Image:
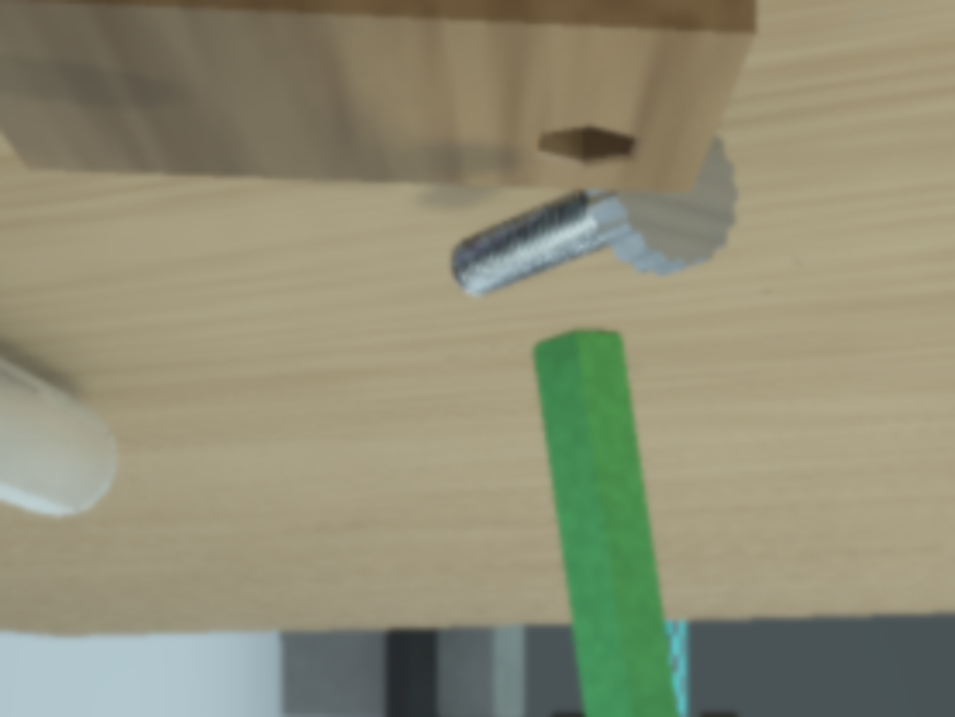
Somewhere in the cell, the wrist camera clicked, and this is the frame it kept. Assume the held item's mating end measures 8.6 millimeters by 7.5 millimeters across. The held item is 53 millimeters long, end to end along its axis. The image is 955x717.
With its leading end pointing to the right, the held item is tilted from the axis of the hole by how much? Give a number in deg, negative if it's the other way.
-8.3

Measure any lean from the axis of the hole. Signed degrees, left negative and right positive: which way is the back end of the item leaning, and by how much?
+8.3°

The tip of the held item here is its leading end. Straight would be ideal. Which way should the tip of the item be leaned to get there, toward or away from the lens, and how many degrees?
Toward the lens, 4.4°

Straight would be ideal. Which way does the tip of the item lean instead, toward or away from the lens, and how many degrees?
Away from the lens, 4.4°

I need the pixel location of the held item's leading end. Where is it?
x=577, y=343

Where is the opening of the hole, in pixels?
x=586, y=147

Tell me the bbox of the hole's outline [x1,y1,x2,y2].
[537, 128, 635, 165]

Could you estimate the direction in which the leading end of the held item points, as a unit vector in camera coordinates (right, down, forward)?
[-0.15, -0.99, 0.06]

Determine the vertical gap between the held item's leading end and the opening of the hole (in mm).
16 mm

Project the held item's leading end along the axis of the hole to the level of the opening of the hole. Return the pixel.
x=577, y=147

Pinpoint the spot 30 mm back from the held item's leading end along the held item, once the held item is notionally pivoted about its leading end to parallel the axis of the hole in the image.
x=577, y=704
